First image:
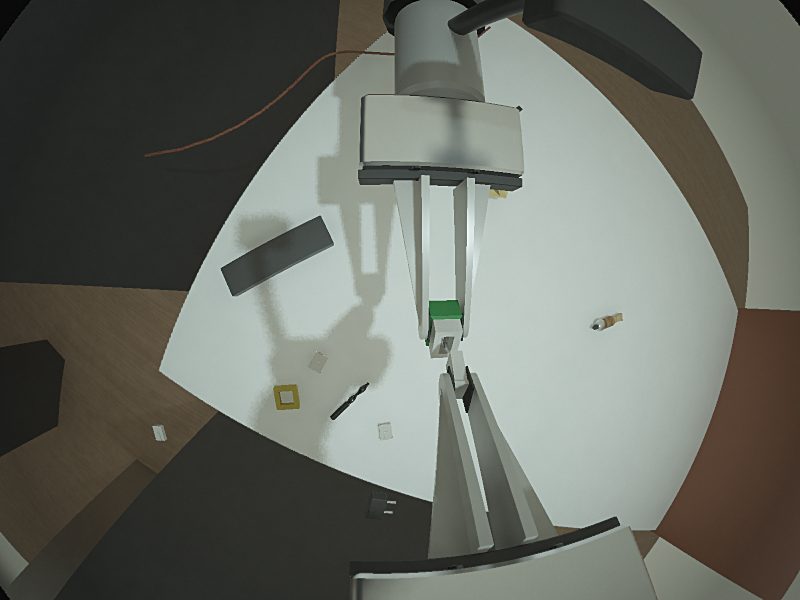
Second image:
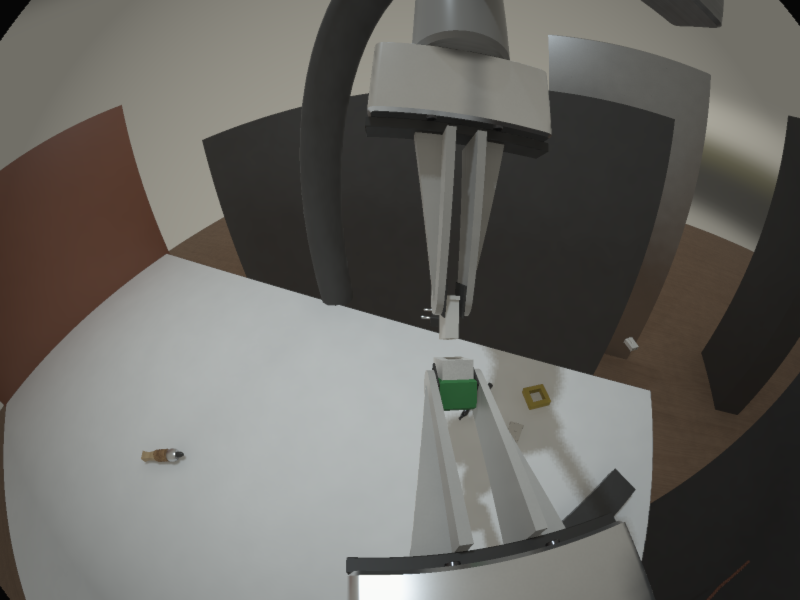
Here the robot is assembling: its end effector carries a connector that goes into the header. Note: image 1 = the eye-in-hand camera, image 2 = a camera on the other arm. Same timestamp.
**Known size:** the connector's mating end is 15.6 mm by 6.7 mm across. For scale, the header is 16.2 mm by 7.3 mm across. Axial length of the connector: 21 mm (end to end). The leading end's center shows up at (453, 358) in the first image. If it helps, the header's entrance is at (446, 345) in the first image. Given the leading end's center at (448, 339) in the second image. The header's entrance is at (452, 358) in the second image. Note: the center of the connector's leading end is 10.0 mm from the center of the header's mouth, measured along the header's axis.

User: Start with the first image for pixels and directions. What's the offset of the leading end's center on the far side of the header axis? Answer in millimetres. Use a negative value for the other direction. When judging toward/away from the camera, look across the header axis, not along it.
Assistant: -0.6
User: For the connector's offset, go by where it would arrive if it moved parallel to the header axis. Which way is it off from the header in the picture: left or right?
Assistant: Right
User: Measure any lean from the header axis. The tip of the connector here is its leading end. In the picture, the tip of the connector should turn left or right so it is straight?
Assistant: left
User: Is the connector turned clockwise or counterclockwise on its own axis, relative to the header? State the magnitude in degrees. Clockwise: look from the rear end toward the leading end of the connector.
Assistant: 0 degrees
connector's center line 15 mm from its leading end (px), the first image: (457, 381)
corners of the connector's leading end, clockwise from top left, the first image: (450, 350), (462, 349), (456, 365), (445, 365)
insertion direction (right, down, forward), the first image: [-0.08, -0.72, 0.69]
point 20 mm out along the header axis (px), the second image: (452, 320)
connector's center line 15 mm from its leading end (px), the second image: (448, 310)
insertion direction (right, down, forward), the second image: [0.00, 1.00, -0.08]
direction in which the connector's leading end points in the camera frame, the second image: [-0.04, 0.99, -0.12]
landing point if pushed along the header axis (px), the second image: (448, 358)
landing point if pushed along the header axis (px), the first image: (450, 343)
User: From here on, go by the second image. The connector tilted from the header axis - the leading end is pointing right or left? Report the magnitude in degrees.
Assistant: left, 2 degrees
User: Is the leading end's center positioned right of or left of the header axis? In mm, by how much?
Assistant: left, 2.0 mm
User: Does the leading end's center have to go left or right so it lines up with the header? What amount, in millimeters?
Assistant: right, 2.0 mm
